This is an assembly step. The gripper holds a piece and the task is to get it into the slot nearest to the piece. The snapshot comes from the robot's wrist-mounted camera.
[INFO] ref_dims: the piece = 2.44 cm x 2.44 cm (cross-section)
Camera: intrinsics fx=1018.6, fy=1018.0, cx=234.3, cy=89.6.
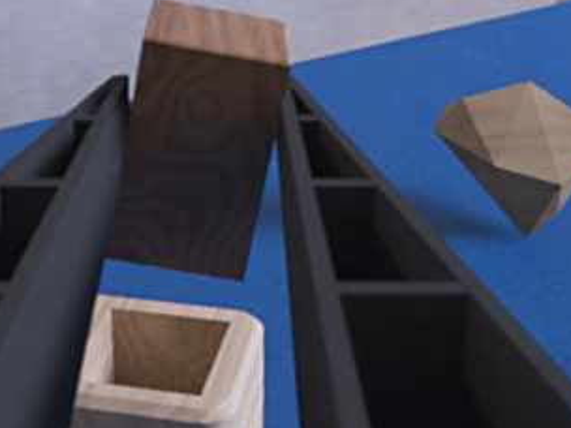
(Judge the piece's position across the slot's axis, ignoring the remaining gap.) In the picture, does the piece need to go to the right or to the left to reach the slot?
It needs to go to the left.

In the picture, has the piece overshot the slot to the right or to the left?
It has overshot to the right.

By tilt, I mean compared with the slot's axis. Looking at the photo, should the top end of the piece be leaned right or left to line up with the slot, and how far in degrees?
Left, 11°

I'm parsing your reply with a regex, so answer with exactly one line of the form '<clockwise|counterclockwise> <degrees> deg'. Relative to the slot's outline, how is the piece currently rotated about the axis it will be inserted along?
counterclockwise 12 deg

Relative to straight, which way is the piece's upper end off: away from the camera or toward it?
Its upper end is off toward the camera.
